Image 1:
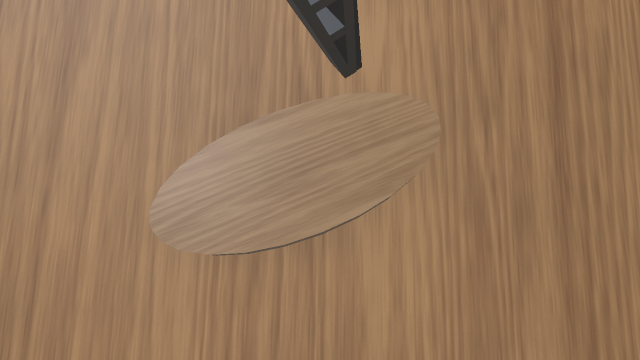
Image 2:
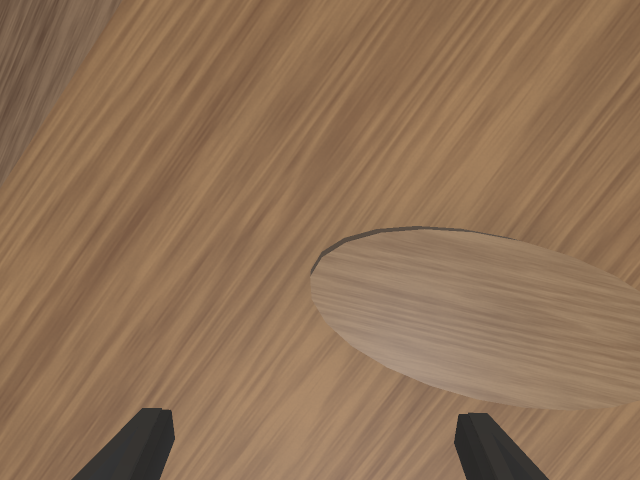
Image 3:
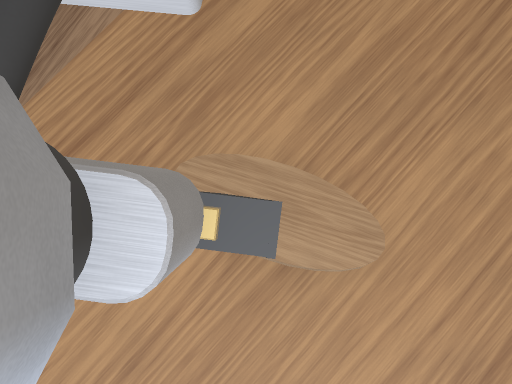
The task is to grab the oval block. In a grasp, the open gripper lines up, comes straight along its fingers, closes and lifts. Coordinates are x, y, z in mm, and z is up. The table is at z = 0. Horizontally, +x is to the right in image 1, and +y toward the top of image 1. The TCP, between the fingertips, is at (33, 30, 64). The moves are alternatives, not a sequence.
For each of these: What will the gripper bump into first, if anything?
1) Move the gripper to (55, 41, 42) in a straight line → Nothing
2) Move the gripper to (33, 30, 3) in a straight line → The oval block
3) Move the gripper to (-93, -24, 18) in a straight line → Nothing
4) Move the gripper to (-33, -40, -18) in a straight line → The oval block
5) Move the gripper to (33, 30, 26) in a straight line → Nothing
